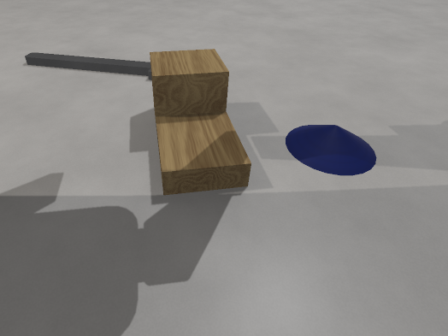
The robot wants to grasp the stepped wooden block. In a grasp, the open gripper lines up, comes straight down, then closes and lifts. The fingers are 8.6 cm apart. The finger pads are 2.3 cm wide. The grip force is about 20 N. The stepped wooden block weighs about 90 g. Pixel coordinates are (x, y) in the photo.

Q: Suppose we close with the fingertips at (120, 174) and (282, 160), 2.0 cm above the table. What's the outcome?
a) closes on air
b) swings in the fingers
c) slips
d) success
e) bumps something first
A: a
